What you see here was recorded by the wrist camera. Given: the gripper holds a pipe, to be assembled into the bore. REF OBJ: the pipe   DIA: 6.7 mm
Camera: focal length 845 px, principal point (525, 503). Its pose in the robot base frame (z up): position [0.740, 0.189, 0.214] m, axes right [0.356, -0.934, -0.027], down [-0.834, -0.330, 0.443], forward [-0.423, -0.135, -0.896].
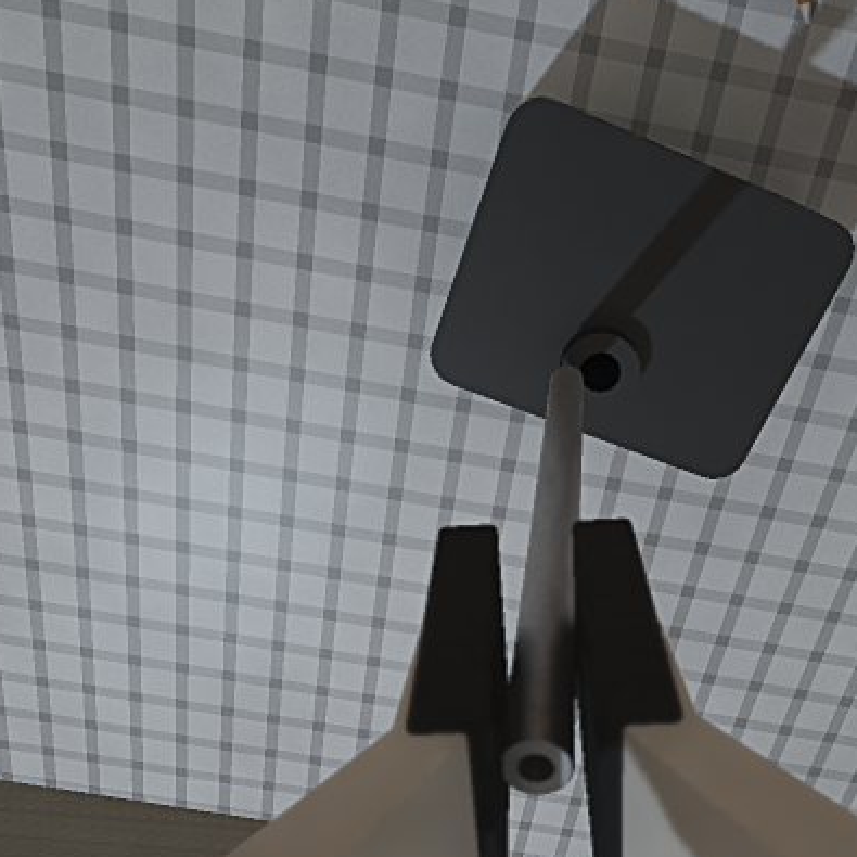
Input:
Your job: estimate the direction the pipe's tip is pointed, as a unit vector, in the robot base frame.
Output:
[0.02, -0.04, -1.00]
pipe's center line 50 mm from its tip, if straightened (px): (573, 486)
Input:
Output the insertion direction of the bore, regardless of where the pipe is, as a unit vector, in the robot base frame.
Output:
[0.00, 0.00, -1.00]
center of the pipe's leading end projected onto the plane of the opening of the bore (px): (566, 371)
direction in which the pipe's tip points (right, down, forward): [0.07, -0.44, 0.89]
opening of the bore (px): (600, 372)
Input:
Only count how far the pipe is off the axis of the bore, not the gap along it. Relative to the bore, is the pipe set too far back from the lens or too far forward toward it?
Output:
Too far forward toward the lens, 1.1 mm.
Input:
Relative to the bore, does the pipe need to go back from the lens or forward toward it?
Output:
Back from the lens, 1.1 mm.
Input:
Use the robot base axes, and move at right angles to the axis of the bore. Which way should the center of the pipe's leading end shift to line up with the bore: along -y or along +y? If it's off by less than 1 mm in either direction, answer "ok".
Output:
-y
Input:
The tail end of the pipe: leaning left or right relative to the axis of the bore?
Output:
left
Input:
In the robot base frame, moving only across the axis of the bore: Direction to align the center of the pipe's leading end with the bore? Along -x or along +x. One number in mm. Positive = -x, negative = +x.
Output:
-2.4
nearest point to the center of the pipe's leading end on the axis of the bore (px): (602, 382)
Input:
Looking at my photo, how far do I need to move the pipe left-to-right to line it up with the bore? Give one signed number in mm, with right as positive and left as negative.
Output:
+7.0 mm
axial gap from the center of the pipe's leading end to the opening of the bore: 6.5 mm
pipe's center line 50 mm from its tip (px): (558, 486)
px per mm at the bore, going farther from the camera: 4.6
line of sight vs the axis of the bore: 17.8°
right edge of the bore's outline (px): (621, 370)
